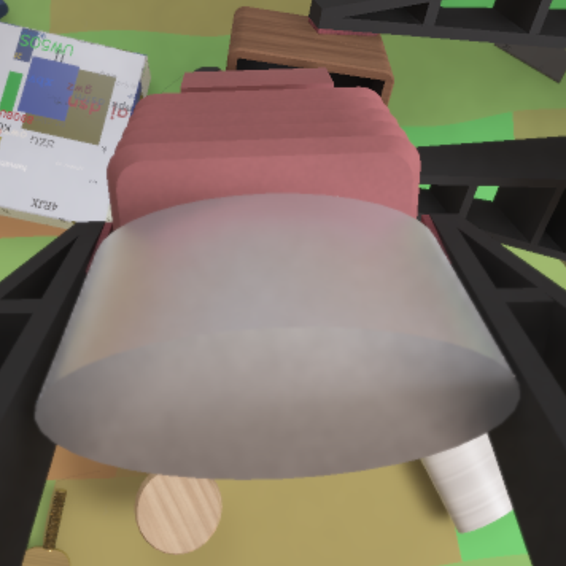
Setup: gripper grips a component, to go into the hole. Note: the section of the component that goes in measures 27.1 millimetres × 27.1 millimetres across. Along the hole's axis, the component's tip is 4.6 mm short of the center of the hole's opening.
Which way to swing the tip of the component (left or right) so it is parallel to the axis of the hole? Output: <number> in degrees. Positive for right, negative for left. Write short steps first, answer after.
Tip at (257, 135)
50 mm back along its center line: (266, 250)
If it were straight, that would be at (248, 306)
The difference has a component of 19.2 px right
At about 7.12 px/mm, that's 19.2 / 7.12 = 2.7 mm
Its tail end leans asin(2.7 / 50) = 3° that way, so its tip points left
So: 3
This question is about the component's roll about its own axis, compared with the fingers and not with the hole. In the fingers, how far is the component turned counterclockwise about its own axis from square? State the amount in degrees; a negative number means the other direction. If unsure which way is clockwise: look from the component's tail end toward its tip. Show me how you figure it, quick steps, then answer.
Across its tip, its midline runs from (193, 137) to (321, 133)
Square in the fingers, that would run from (193, 137) to (321, 133)
So it's rolled about 0°
So: 0
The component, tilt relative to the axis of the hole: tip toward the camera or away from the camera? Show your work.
If it were straight, the component would be seen about 29° from end-on
It's seen about 18° from end-on
Its tail end leans 29 - 18 = 11° toward the camera, so its tip points away from the camera
So: away
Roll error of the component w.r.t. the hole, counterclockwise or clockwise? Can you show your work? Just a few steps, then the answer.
Across its tip, its midline runs from (193, 137) to (321, 133)
Matched to the hole, that would run from (193, 126) to (320, 143)
So it's rolled about 10° counterclockwise
So: counterclockwise
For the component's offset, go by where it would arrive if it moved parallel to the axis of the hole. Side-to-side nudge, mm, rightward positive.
8.4 mm
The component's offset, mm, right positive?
-8.4 mm
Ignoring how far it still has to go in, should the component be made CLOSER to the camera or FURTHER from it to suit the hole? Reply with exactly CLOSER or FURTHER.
FURTHER
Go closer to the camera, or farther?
Farther.
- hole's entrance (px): (298, 134)
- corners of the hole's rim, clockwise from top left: (237, 57), (385, 80), (351, 201), (219, 183)
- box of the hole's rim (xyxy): [219, 57, 385, 201]
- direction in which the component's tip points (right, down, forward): [-0.04, -0.41, 0.91]
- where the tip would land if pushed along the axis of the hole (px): (258, 124)
